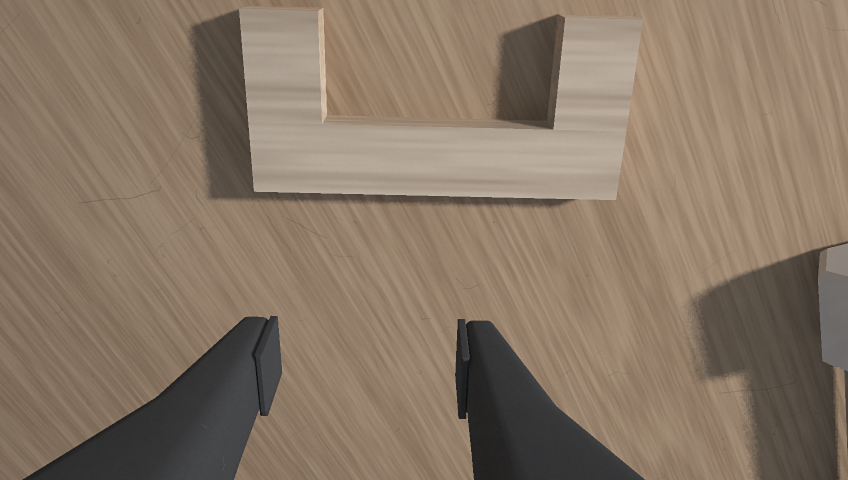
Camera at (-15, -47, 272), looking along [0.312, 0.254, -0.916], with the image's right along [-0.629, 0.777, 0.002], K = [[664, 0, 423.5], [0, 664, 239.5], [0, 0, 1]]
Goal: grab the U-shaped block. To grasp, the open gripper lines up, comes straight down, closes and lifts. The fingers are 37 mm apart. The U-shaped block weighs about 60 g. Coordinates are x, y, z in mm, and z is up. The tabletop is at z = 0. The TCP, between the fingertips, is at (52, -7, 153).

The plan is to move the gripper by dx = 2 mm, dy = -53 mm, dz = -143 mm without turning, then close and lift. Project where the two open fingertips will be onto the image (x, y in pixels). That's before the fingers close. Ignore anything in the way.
(237, 72) and (332, 74)

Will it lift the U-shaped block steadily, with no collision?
Yes.

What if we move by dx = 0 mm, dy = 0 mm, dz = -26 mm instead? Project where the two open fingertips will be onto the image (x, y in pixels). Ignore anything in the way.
(301, 286) and (451, 288)

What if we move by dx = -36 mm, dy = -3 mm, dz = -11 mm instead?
(375, 190) and (553, 193)

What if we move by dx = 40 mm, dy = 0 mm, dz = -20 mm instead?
(207, 406) and (351, 408)

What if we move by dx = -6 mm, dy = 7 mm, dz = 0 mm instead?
(324, 345) and (500, 347)

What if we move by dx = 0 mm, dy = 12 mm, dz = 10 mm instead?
(320, 399) and (503, 402)

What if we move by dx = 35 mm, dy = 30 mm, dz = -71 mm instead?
(337, 344) and (447, 346)

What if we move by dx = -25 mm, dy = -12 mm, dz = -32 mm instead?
(324, 174) and (479, 177)
